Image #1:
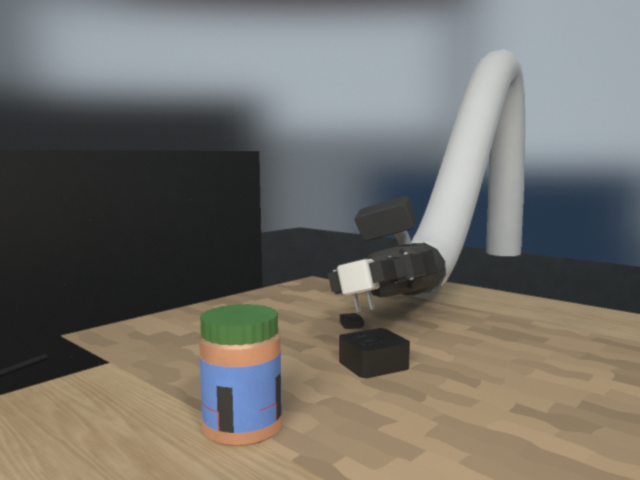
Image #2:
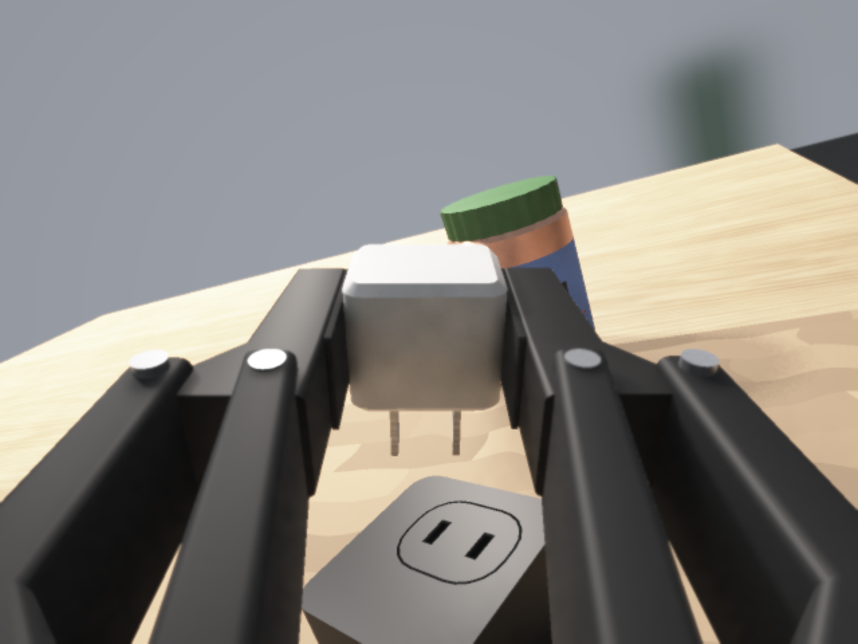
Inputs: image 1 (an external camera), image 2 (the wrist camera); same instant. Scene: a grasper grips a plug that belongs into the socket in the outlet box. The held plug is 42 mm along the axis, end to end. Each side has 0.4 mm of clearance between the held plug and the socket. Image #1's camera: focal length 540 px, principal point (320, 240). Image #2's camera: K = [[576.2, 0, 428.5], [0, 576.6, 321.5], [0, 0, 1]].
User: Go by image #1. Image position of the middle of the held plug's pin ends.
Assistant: (365, 310)

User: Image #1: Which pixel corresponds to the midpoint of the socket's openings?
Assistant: (365, 338)

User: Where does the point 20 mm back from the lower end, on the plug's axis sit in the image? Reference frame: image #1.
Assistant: (360, 287)

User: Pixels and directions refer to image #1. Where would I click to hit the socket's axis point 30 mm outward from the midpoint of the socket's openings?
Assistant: (365, 304)

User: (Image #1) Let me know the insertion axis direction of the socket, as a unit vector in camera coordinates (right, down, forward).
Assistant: [0.01, 0.99, 0.15]

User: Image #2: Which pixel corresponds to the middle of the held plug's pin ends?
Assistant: (425, 447)

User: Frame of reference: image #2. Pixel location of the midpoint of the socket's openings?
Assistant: (457, 538)

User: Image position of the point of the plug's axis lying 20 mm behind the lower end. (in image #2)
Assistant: (425, 366)

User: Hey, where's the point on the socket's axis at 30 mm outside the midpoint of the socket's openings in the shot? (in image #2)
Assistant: (417, 424)

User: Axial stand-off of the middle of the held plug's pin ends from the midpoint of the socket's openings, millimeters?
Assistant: 24.4 mm

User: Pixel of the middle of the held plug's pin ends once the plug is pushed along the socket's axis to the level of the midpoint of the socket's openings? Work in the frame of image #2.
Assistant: (457, 538)

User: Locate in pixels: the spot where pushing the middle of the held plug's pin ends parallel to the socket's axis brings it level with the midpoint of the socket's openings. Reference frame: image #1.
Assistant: (365, 338)

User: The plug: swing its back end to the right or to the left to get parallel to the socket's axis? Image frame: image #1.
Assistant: right

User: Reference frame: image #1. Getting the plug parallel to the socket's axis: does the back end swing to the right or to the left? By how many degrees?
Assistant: 13.2° right

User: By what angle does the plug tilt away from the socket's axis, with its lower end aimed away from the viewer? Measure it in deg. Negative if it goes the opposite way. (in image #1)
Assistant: -14.5

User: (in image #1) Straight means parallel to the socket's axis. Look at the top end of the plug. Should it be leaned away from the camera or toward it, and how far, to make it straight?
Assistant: Toward the camera, 14.5 degrees

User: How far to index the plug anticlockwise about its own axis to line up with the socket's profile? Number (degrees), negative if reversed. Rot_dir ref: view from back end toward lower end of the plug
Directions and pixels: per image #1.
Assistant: -39.6

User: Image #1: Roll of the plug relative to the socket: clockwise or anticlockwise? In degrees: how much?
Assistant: 39.6° anticlockwise
